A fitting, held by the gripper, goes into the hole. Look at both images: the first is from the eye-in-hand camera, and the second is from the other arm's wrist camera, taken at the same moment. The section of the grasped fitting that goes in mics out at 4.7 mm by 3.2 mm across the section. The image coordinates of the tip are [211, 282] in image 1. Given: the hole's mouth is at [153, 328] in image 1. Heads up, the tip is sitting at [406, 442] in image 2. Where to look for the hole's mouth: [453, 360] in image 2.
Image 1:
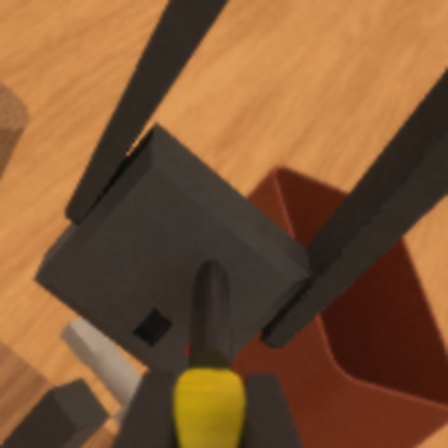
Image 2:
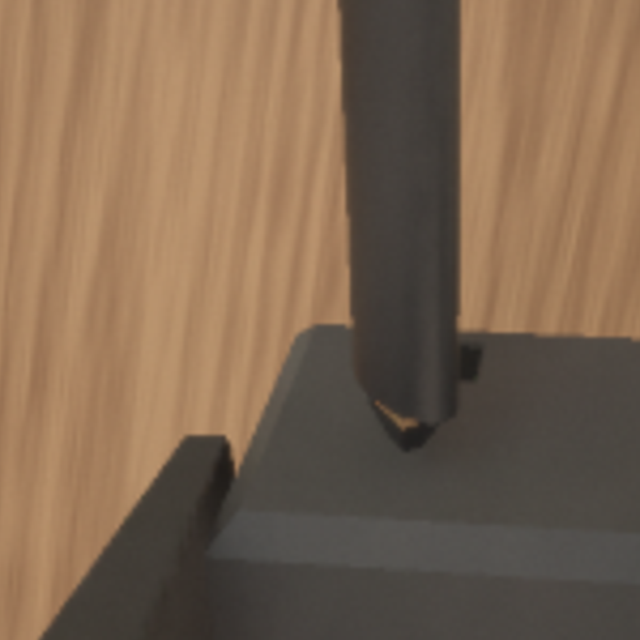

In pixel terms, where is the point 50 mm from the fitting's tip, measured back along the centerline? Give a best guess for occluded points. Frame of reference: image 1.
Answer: [208, 413]
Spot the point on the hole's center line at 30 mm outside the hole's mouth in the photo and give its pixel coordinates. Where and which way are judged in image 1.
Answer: [140, 413]
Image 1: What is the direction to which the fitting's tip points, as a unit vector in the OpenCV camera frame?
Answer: [0.01, -0.39, 0.92]
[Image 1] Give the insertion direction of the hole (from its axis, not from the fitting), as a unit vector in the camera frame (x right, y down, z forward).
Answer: [0.01, -0.44, 0.90]
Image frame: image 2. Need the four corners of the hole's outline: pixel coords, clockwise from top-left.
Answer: [433, 342], [483, 344], [474, 380], [423, 377]
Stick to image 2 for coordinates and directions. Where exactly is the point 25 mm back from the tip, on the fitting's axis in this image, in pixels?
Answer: [399, 107]
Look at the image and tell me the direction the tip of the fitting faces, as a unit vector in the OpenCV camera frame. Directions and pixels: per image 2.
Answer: [-0.01, 0.82, 0.58]
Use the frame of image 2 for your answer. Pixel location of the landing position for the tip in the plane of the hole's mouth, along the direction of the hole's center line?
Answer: [406, 448]
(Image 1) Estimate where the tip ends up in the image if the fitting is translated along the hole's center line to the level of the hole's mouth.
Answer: [211, 281]
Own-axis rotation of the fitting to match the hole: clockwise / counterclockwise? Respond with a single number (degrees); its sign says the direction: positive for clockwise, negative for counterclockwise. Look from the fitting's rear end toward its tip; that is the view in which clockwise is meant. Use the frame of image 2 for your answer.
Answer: 39
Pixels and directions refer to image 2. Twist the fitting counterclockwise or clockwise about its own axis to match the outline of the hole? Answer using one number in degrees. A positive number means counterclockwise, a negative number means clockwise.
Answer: -39
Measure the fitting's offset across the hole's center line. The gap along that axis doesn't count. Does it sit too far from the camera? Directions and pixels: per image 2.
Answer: No.
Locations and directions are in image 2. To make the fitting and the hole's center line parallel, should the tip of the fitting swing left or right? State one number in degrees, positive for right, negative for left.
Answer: 1
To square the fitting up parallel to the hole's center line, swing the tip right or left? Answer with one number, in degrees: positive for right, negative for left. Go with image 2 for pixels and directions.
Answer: 1
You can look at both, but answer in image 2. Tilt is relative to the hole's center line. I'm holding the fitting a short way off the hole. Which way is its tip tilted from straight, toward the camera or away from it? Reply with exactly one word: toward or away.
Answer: away
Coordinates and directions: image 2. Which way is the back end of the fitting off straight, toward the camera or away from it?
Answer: Toward the camera, by 2°.
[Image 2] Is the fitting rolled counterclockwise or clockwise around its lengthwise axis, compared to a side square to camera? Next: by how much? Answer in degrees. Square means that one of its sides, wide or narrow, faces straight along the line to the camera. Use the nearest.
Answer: Can't tell exactly from this view: somewhere between 24° counterclockwise and 53° counterclockwise. I'd look again from closer, or from another side.
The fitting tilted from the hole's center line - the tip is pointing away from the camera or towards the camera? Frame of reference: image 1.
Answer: away
